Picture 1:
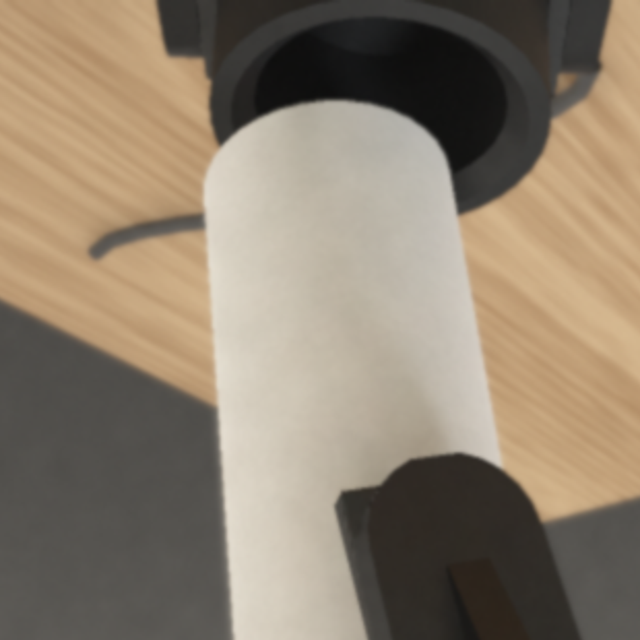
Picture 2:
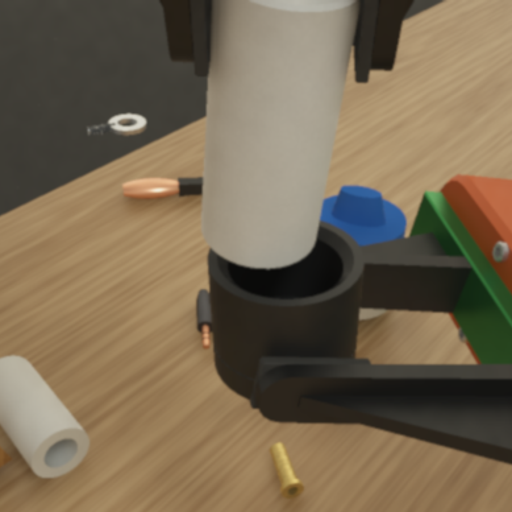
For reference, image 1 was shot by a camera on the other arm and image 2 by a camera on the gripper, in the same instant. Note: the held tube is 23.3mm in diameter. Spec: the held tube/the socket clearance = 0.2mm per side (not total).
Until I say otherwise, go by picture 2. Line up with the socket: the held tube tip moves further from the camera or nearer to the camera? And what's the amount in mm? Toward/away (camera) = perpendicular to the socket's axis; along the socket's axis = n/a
3.9 mm nearer
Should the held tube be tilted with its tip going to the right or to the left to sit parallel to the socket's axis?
right
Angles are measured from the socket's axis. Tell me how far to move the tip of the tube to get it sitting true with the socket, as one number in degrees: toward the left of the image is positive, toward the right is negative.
-6°
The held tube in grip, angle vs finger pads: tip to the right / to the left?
left
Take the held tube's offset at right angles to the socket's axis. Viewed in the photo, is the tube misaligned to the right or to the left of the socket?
Left
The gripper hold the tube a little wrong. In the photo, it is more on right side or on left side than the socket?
Left side
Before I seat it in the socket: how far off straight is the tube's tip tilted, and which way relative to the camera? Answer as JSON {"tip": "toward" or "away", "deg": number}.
{"tip": "away", "deg": 7}
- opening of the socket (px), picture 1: x=380, y=127
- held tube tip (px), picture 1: x=328, y=192
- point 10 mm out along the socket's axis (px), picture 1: x=378, y=217
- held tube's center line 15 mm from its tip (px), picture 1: x=344, y=322
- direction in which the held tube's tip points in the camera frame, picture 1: [-0.13, -0.89, 0.43]
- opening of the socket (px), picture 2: x=285, y=257
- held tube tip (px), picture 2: x=259, y=228
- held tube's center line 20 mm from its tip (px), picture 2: x=269, y=144
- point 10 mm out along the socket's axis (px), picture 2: x=286, y=214
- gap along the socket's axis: 4.2 mm
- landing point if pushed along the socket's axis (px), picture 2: x=259, y=246
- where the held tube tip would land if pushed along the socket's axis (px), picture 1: x=329, y=156
